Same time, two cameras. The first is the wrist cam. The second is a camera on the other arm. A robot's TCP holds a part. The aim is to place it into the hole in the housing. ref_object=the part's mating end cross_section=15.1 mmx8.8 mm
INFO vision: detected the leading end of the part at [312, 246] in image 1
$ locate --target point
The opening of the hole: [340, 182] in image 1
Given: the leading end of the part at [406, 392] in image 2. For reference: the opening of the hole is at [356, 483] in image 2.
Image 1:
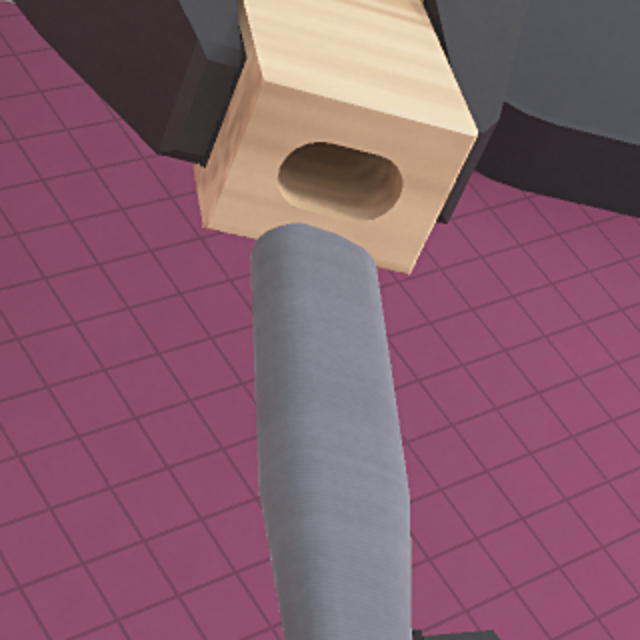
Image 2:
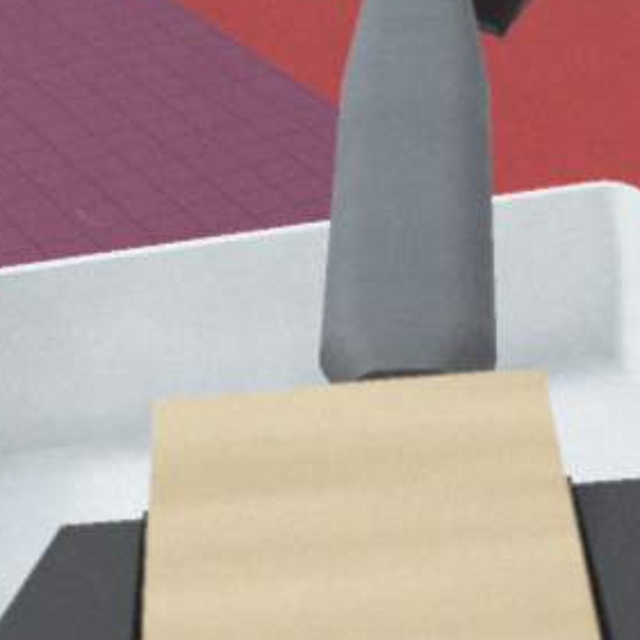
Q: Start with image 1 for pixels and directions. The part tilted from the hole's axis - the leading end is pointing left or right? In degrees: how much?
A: right, 5°
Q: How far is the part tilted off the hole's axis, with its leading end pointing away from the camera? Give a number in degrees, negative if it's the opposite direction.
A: +3
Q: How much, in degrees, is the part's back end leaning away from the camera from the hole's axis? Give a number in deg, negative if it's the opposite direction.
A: -3
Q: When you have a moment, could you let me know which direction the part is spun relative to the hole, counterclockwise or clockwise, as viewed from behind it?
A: Clockwise
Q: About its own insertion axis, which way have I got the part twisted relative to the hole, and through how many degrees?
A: Clockwise, through 2 degrees.
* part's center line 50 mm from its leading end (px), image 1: [339, 543]
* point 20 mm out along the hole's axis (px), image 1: [368, 277]
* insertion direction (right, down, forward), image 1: [-0.16, -0.64, 0.75]
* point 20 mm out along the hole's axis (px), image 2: [341, 309]
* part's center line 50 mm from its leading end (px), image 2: [415, 55]
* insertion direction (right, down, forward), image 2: [0.05, 0.61, -0.79]
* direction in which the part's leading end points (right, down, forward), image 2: [-0.05, 0.61, -0.79]
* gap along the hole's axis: 11.9 mm
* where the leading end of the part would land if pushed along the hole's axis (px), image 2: [419, 501]
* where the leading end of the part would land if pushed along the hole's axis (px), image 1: [297, 190]
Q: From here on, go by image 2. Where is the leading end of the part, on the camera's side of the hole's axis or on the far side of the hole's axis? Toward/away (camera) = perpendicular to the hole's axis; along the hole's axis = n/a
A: far side
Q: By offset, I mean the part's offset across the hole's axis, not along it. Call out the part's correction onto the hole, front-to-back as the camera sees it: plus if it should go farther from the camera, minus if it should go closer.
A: -2.7 mm
